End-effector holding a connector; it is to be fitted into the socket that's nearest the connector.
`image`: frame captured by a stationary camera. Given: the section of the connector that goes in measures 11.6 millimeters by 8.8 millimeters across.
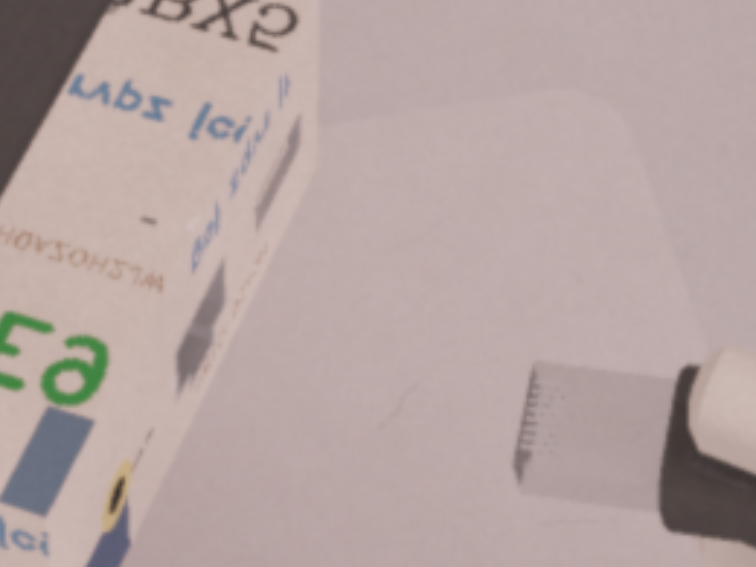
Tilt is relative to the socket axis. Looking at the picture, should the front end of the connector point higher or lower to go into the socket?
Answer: higher
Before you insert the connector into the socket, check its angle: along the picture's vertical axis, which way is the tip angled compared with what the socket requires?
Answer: Down
